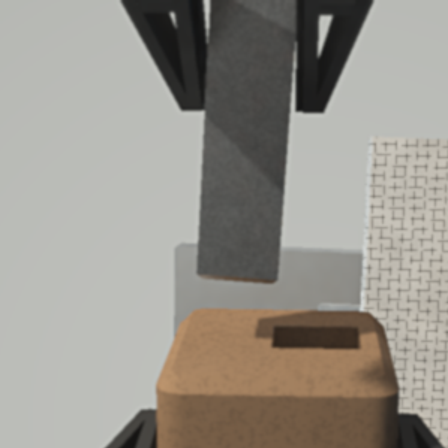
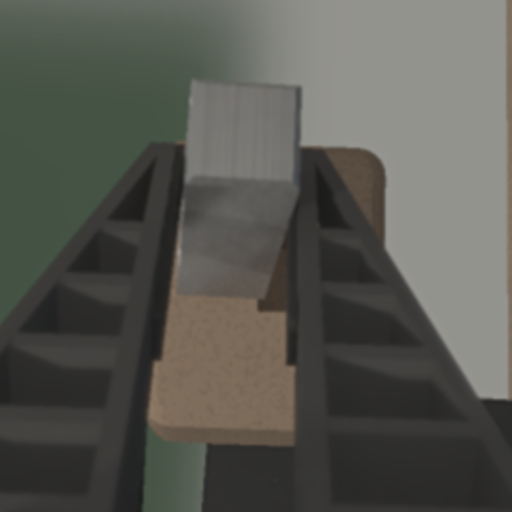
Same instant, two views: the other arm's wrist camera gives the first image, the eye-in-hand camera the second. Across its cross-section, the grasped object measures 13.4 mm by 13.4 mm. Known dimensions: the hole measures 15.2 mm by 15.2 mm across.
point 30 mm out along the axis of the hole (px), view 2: [315, 212]
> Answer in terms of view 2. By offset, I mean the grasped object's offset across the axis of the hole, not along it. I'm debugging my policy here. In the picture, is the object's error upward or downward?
Downward
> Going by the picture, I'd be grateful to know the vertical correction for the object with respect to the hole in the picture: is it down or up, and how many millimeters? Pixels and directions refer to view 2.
Up, 1.6 mm
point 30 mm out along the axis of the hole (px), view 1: [320, 163]
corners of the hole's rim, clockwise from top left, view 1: [274, 325], [358, 326], [362, 349], [272, 347]
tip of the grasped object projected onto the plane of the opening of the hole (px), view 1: [239, 338]
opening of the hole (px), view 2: [306, 266]
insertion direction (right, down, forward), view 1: [-0.02, 0.94, 0.33]
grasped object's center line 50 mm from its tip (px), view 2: [242, 149]
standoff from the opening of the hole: 11.4 mm
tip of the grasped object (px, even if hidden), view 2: [221, 256]
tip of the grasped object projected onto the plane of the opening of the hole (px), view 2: [222, 275]
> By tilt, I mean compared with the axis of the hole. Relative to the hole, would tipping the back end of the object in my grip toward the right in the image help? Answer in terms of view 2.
No
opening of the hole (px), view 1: [316, 336]
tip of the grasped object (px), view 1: [238, 273]
